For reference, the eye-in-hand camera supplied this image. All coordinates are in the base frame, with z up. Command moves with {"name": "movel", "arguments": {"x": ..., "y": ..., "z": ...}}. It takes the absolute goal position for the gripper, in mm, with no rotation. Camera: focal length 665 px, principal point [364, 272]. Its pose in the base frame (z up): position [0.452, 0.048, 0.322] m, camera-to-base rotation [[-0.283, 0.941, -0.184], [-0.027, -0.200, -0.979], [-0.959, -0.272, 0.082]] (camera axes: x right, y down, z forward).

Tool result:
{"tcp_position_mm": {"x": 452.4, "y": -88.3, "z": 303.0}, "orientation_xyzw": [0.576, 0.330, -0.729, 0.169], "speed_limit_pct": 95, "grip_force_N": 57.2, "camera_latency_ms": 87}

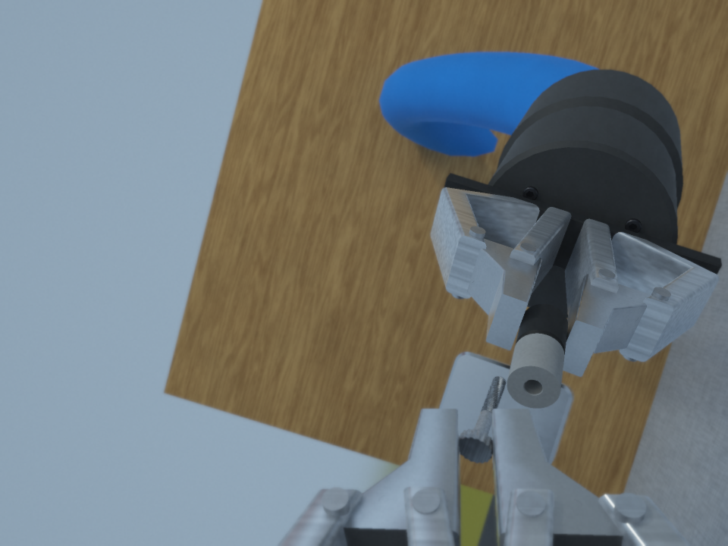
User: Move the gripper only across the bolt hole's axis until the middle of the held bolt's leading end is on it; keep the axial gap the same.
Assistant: {"name": "movel", "arguments": {"x": 457.6, "y": -92.0, "z": 294.5}}
